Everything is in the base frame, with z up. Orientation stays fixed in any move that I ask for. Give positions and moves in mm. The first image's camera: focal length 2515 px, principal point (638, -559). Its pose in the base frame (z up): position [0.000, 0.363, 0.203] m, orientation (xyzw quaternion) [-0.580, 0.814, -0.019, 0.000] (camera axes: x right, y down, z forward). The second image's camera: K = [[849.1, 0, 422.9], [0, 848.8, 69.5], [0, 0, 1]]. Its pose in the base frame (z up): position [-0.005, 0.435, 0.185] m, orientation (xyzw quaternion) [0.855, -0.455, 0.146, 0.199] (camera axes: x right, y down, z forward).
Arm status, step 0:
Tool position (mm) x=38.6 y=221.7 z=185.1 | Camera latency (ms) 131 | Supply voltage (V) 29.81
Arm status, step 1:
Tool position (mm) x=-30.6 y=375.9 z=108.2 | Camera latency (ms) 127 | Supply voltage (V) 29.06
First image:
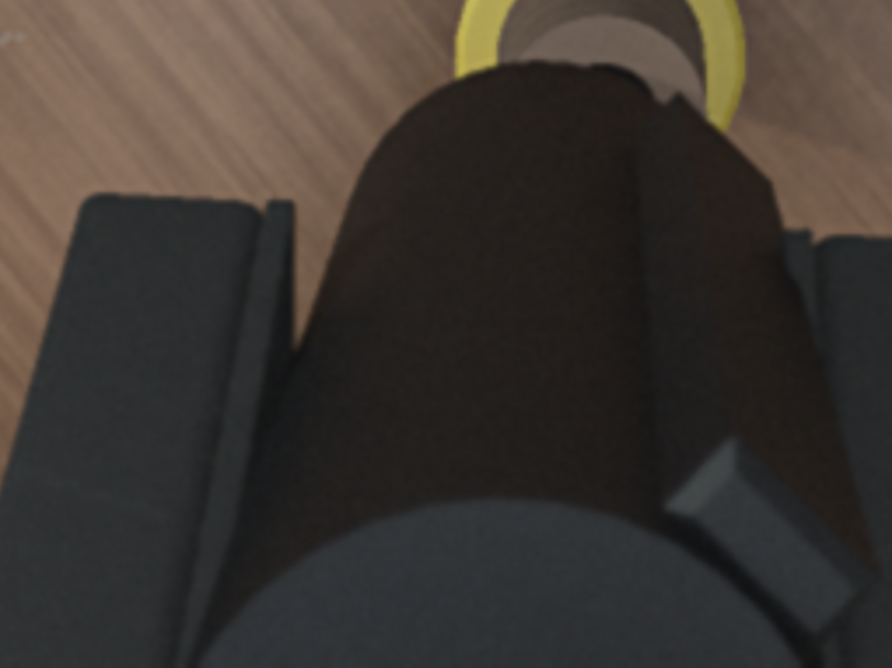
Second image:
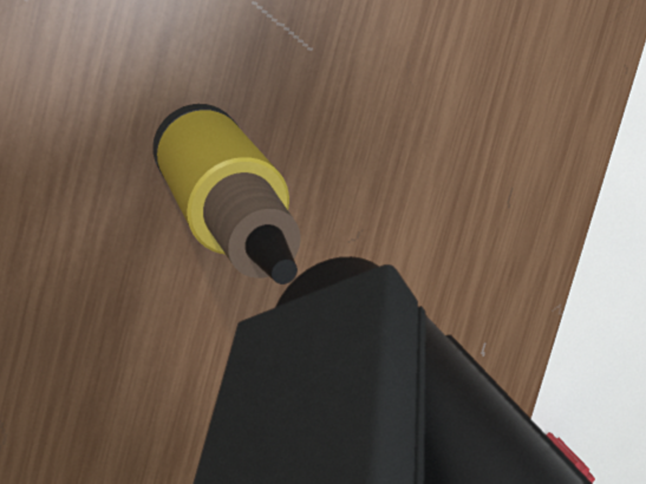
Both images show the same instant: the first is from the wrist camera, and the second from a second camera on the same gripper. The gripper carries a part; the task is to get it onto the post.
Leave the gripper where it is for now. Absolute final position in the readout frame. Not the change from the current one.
x=-30.6 y=375.9 z=108.2
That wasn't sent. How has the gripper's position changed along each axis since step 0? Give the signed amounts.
x=-69.2 y=154.2 z=-76.9
